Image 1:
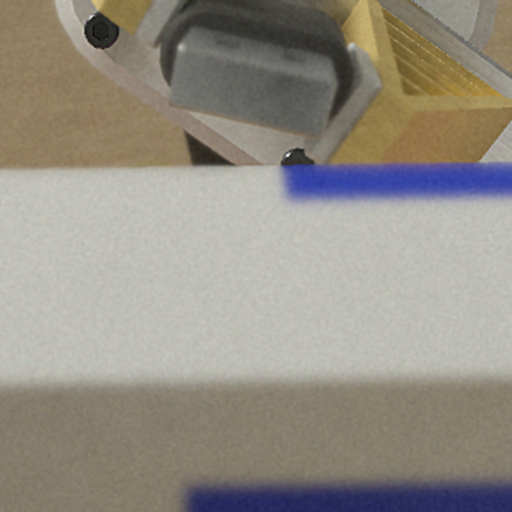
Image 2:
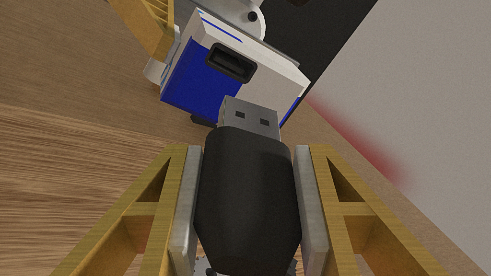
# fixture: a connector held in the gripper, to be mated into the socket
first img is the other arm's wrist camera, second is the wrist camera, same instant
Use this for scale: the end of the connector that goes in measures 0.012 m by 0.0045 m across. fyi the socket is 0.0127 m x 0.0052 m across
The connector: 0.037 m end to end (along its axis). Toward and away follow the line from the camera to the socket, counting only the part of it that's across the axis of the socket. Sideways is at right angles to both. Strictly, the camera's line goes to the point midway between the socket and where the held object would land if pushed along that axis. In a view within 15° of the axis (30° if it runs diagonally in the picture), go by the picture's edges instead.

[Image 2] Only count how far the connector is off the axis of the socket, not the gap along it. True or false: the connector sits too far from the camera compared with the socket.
True
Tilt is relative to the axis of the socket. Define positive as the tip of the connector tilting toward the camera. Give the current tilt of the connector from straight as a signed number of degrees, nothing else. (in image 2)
3
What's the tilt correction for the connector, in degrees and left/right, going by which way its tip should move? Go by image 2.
14° left
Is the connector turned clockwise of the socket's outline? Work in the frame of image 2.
No.
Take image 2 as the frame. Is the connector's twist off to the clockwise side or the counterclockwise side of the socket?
counterclockwise
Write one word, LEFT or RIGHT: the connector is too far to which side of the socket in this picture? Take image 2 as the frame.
LEFT
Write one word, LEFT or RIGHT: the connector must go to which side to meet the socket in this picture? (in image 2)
RIGHT
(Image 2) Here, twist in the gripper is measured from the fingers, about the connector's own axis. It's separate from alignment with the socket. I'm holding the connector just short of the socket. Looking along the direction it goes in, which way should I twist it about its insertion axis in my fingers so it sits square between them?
Counterclockwise
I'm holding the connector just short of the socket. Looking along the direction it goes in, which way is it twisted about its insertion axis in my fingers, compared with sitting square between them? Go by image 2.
Clockwise
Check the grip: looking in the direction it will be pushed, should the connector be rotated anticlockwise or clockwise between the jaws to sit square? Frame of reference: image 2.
It should be rotated anticlockwise between the jaws.
